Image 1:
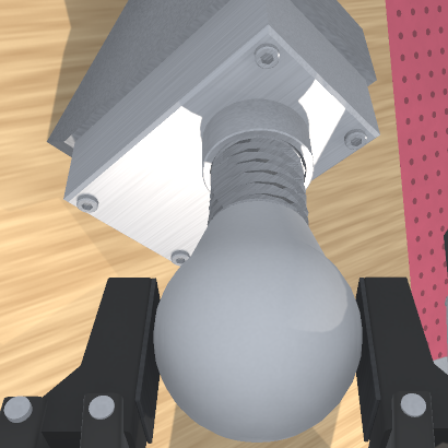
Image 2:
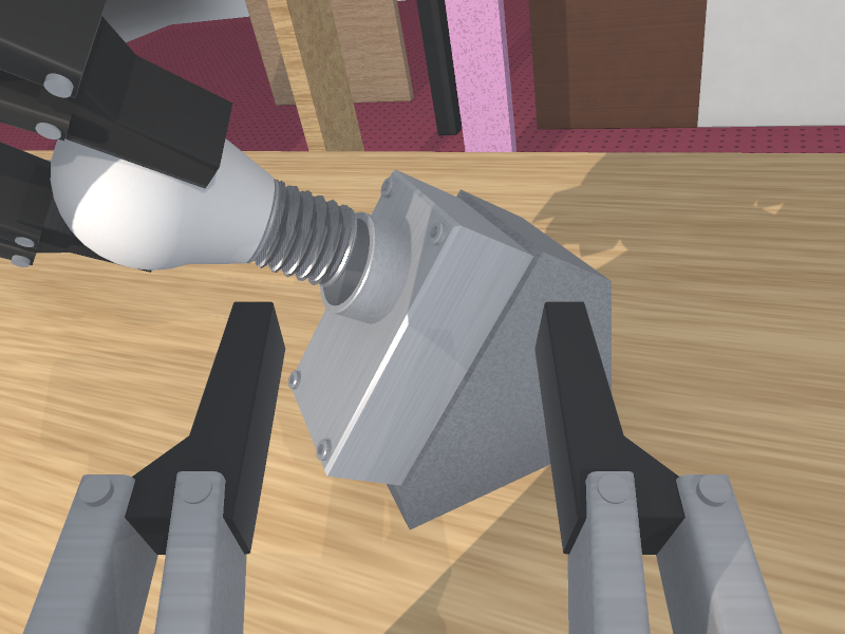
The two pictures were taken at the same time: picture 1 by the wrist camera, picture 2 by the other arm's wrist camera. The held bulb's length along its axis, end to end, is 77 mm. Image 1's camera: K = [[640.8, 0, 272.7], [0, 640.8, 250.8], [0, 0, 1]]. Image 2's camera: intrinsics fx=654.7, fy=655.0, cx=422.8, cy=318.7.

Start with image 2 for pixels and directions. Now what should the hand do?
Swing the held bulb's tail end 3 degrees towards the camera, pivoting on its leading end. Move the held bulb 3 mm down in the image and 2 mm towards the camera. Then guide it straight in.
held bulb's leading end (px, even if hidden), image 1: [258, 169]
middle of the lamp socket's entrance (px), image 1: [258, 173]
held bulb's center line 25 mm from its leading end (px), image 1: [258, 235]
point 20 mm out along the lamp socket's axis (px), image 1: [262, 226]
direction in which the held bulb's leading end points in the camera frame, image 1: [-0.02, -0.75, 0.66]
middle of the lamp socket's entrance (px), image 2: [345, 261]
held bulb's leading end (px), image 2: [338, 248]
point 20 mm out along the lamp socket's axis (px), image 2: [283, 241]
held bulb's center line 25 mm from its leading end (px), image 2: [259, 220]
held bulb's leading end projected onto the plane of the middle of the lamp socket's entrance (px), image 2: [345, 250]
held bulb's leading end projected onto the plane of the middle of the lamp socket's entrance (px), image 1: [257, 163]
